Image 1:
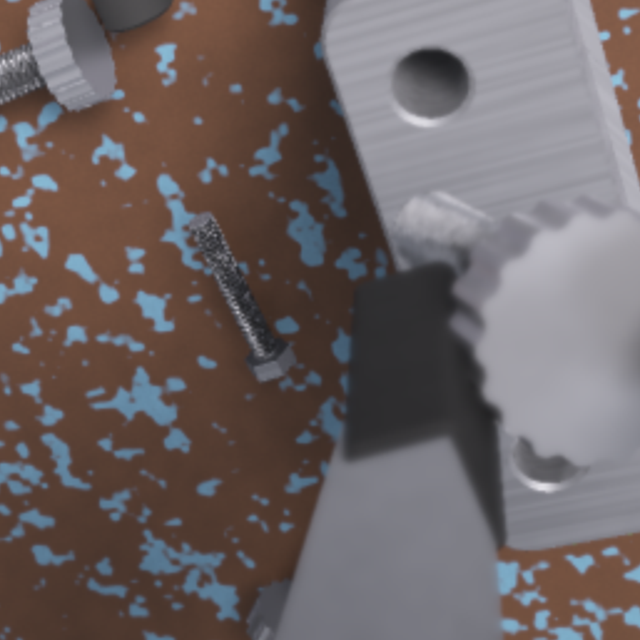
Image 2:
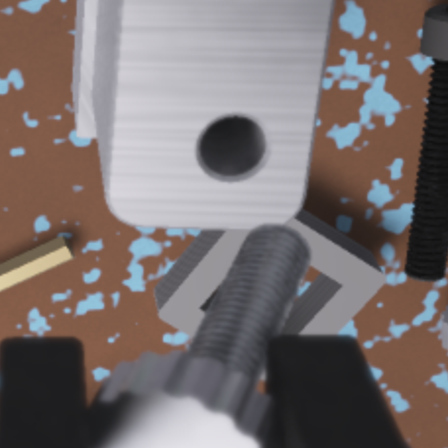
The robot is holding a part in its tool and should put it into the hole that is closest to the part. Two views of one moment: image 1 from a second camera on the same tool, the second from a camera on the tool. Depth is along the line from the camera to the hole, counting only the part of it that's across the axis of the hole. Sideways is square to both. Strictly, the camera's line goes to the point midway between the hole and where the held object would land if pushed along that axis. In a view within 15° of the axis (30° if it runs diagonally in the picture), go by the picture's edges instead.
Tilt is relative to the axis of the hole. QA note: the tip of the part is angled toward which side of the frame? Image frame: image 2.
Right

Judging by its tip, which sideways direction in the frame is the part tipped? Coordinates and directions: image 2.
Right

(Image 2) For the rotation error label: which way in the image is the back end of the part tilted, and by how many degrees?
Left, 25°
